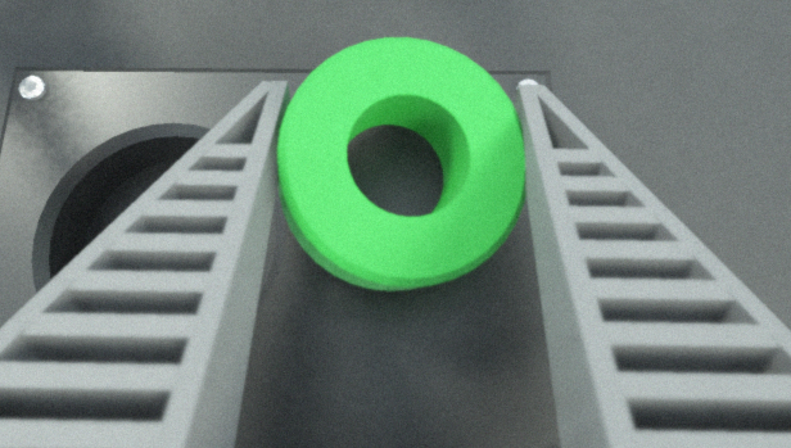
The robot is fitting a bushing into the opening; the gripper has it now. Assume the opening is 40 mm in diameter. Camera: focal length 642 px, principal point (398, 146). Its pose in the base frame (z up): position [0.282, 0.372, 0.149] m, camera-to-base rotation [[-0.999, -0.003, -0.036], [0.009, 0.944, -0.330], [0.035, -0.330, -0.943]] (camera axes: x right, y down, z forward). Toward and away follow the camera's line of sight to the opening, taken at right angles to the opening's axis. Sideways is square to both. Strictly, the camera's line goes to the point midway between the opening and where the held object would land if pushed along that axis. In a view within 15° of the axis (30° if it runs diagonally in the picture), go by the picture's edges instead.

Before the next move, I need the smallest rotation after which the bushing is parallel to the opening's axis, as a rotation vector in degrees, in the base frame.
[5, 8, 0]
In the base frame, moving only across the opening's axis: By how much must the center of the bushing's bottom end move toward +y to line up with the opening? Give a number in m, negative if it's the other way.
+0.0096
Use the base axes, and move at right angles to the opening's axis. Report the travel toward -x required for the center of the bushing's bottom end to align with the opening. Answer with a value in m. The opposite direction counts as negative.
-0.0406
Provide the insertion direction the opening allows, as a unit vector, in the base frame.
[0.00, 0.00, -1.00]
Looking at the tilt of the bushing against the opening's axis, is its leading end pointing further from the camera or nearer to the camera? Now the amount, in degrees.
8° further
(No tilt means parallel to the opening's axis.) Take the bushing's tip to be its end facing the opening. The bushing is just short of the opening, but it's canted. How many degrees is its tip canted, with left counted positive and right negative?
+4°
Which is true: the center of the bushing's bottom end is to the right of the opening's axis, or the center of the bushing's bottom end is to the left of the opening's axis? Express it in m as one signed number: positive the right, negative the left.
+0.0393
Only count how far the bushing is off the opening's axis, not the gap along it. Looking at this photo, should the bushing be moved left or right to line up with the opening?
It should be moved left.
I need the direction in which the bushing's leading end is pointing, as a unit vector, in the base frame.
[0.14, -0.08, -0.99]
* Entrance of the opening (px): (160, 238)
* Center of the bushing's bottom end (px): (390, 176)
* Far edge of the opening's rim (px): (111, 148)
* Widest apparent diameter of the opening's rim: 241 px
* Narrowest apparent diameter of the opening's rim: 213 px
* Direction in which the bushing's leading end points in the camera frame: [-0.18, 0.25, 0.95]
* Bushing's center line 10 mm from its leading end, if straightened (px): (392, 158)
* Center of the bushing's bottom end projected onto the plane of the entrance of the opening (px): (390, 186)
